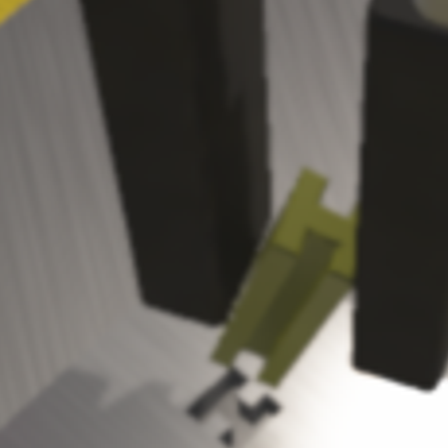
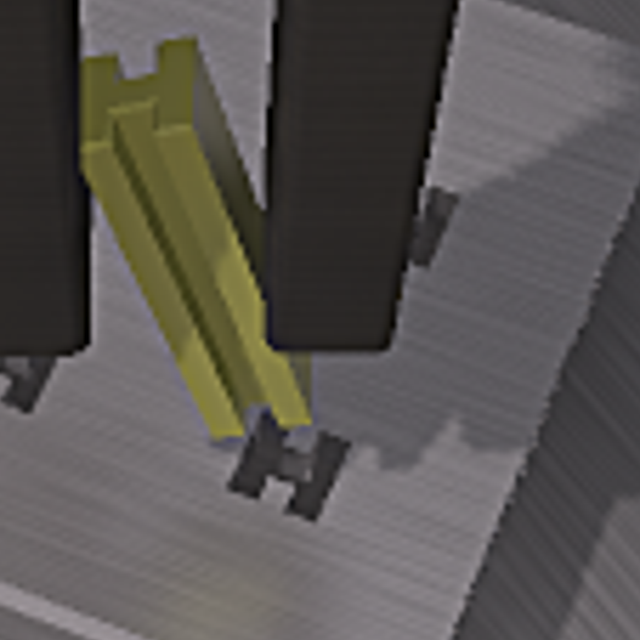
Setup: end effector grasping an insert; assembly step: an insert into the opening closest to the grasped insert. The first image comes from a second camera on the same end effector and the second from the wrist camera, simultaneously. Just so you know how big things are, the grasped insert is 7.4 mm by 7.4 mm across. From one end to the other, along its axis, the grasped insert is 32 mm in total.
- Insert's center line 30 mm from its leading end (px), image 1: [324, 232]

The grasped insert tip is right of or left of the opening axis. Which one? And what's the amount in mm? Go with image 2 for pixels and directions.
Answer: Left, 3 mm

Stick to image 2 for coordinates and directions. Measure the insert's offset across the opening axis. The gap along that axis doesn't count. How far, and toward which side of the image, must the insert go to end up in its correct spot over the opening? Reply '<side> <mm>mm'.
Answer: right 3mm

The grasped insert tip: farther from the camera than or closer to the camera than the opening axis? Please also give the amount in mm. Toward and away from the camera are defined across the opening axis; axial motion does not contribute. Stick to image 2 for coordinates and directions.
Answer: Closer, 1 mm
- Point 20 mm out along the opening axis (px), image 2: [303, 338]

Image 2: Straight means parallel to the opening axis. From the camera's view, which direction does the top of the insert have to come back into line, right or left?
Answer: Right

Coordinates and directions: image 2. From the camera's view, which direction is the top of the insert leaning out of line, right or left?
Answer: Left
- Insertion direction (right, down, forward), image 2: [0.02, 0.31, 0.95]
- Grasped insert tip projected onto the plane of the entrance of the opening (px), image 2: [256, 476]
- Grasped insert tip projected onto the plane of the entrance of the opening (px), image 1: [260, 409]

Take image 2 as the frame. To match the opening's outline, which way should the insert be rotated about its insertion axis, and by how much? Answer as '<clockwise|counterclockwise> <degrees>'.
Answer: clockwise 23
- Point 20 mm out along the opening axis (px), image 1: [223, 313]
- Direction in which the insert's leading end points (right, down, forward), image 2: [0.30, 0.41, 0.86]
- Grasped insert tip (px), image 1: [255, 343]
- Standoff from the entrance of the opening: 14 mm

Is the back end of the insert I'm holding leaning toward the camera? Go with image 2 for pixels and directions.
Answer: No.

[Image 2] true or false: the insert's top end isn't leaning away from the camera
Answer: false
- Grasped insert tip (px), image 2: [263, 391]
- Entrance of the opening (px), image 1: [234, 409]
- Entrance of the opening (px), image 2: [289, 465]
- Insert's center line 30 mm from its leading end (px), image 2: [142, 111]

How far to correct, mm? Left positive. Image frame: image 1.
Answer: 3 mm

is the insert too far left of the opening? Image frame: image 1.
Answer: no
